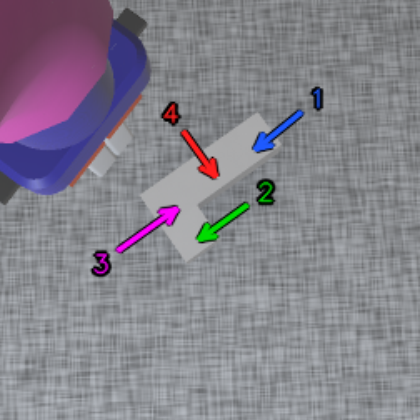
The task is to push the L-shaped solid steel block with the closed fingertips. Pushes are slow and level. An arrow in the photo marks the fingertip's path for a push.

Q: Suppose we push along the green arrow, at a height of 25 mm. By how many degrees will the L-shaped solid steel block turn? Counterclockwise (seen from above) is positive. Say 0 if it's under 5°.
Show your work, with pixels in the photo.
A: The push goes from [246, 205] to [200, 238].
In the photo, it goes mostly left.
The center of mass is at [207, 186].
The push's line passes below the center of mass.
Pushing left, below the center of mass, turns it clockwise.
Answer: -20
